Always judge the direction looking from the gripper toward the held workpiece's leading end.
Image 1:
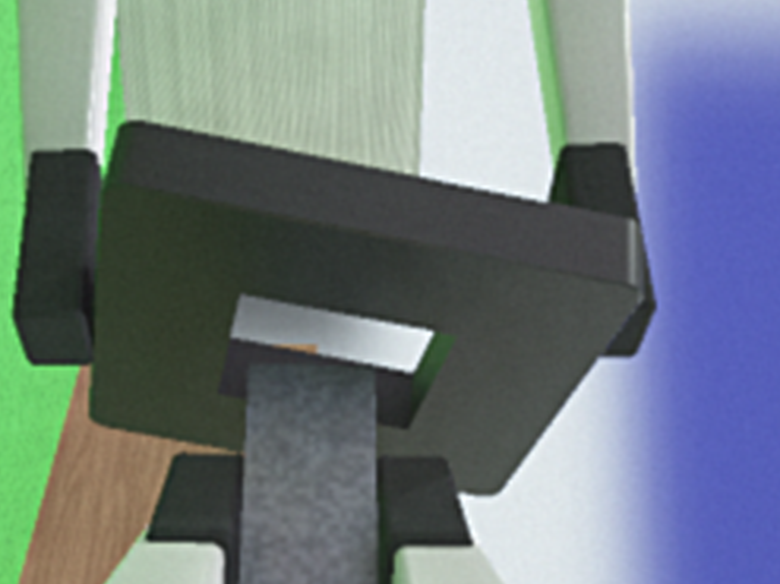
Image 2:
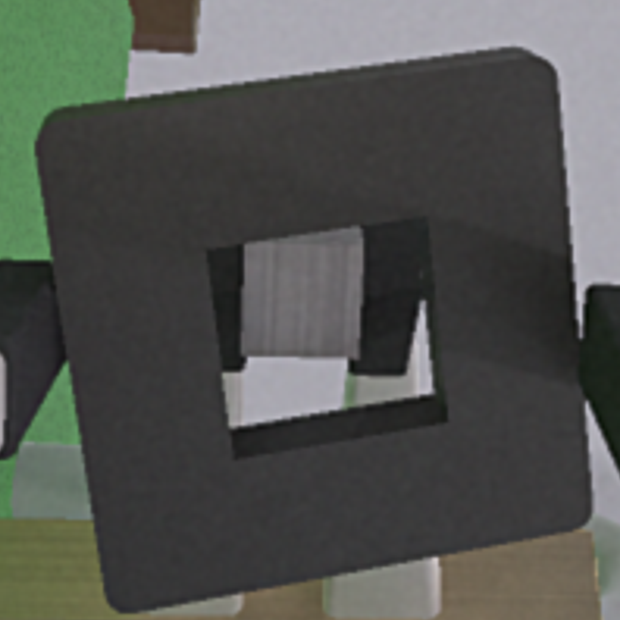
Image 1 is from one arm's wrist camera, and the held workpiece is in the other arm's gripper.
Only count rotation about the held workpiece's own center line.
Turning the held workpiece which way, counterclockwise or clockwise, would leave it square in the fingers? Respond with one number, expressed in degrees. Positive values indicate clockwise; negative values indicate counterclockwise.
+9

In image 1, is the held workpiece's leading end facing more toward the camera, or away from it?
toward

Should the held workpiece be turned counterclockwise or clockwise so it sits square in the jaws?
clockwise
